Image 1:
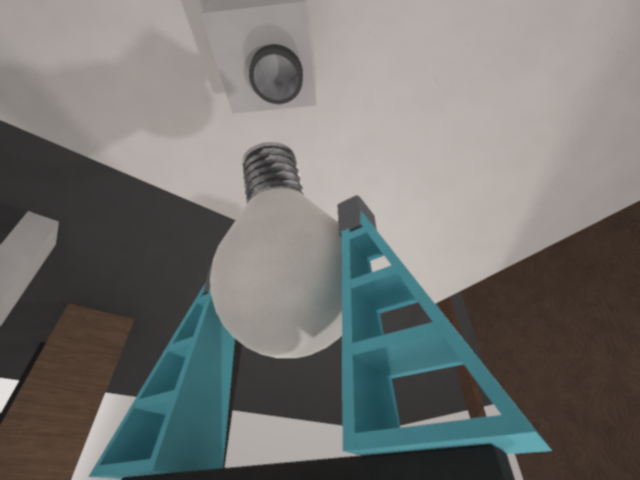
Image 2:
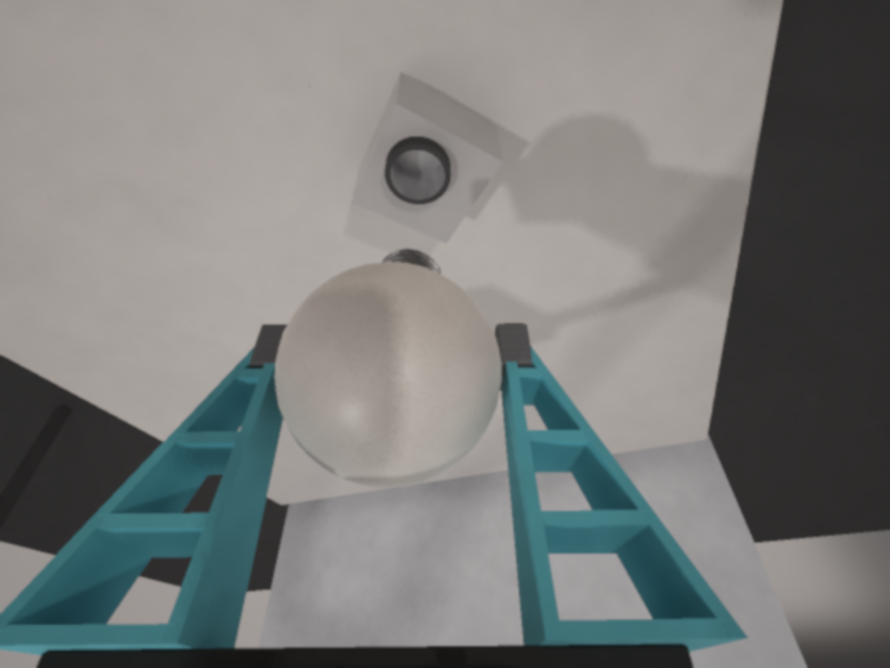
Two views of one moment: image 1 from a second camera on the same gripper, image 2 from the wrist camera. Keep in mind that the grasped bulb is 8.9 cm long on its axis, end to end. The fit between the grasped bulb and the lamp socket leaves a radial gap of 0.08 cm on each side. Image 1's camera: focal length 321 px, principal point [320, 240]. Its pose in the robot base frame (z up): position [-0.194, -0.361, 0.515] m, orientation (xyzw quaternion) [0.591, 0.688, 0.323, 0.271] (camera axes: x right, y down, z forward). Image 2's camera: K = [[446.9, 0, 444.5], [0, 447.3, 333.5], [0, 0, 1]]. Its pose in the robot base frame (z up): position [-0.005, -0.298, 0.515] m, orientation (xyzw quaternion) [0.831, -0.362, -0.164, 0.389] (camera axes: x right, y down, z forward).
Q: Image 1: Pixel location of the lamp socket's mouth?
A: [276, 78]

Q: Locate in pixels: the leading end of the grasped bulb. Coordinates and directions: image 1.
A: [269, 159]

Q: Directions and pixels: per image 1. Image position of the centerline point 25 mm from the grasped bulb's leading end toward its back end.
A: [276, 204]

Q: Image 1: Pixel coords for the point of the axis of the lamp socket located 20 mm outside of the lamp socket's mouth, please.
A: [273, 93]

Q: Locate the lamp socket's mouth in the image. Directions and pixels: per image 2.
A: [417, 176]

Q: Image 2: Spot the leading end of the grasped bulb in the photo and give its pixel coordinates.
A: [409, 278]

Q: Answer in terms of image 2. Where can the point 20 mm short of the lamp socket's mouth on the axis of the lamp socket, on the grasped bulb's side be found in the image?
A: [416, 198]

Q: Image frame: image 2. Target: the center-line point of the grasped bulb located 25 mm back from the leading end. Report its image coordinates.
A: [403, 309]

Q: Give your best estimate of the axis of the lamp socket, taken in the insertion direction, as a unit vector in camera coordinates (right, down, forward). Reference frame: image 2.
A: [-0.01, -0.77, 0.64]

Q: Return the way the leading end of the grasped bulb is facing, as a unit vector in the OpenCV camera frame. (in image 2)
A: [0.01, -0.53, 0.85]

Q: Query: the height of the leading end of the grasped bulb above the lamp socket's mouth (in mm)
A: 80.3

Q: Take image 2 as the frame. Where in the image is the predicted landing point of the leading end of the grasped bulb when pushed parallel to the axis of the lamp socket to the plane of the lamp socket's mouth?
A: [416, 168]

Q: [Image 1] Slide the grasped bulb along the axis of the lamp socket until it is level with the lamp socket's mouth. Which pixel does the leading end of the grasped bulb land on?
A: [280, 83]

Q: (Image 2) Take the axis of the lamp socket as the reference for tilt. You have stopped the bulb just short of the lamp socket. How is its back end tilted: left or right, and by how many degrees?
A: Left, 3°

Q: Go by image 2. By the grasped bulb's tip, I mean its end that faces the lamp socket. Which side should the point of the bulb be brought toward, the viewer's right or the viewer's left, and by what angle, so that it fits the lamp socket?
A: The viewer's left, 3°

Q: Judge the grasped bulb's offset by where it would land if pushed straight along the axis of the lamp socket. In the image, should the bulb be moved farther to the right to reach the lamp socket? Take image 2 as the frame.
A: Yes

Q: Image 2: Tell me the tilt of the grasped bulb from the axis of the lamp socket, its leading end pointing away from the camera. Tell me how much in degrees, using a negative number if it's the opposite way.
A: 18

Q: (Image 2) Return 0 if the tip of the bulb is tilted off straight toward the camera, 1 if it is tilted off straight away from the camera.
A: 1

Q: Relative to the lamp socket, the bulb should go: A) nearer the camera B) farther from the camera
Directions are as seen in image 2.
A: B
